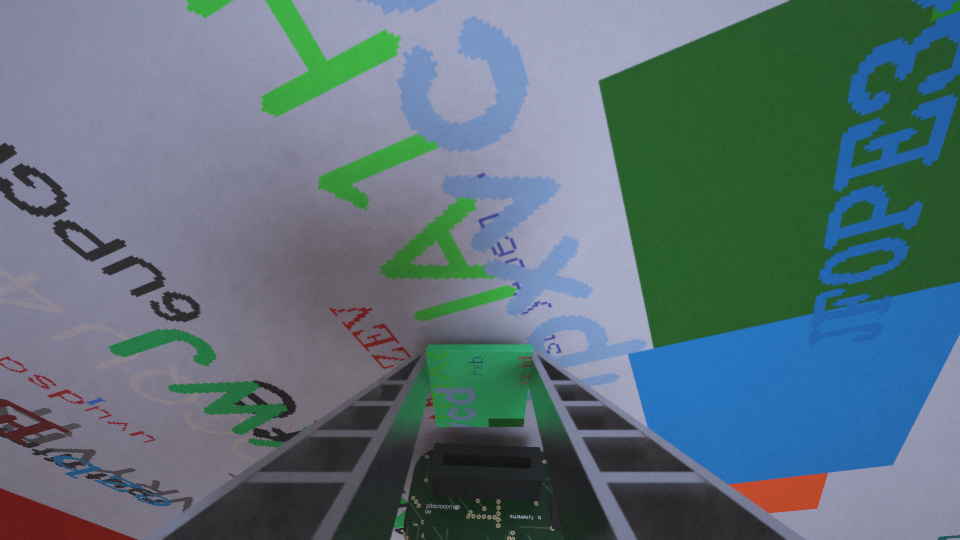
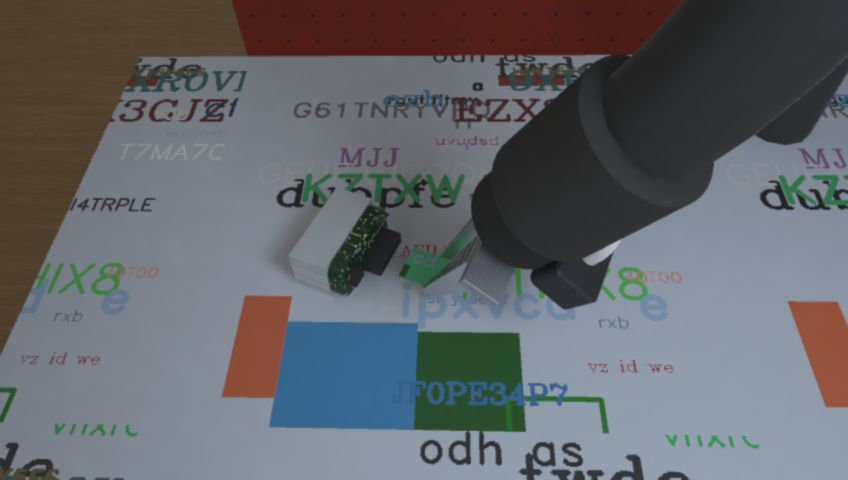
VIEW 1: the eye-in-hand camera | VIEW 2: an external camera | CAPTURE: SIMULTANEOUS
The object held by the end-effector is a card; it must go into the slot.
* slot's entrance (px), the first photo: x=486, y=461
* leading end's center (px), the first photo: x=479, y=423
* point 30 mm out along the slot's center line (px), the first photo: x=487, y=399
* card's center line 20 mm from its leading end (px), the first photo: x=479, y=379
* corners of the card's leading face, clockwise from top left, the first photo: x=437, y=420, x=522, y=420, x=523, y=427, x=436, y=427
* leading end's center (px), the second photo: x=406, y=261
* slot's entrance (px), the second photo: x=391, y=254
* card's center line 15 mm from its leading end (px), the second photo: x=427, y=269
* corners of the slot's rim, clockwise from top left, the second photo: x=399, y=239, x=399, y=241, x=382, y=270, x=382, y=267
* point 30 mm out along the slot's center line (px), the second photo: x=432, y=269
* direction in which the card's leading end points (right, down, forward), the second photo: [-0.91, -0.31, 0.27]
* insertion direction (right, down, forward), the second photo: [-0.91, -0.31, 0.27]
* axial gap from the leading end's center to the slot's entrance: 0.0098 m
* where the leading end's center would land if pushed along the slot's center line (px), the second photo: x=393, y=256
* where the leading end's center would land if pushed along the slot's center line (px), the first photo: x=480, y=441
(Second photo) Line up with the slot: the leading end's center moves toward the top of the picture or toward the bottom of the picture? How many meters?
0.0011 m up
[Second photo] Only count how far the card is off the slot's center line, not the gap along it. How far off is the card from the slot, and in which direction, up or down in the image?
1.1 mm down
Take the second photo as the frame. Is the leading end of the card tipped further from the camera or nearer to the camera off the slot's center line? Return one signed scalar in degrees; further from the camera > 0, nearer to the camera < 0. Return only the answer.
0
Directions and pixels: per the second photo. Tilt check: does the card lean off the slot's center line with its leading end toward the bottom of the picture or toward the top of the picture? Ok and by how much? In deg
0°
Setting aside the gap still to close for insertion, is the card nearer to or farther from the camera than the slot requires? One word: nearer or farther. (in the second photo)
farther
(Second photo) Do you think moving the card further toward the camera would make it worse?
No
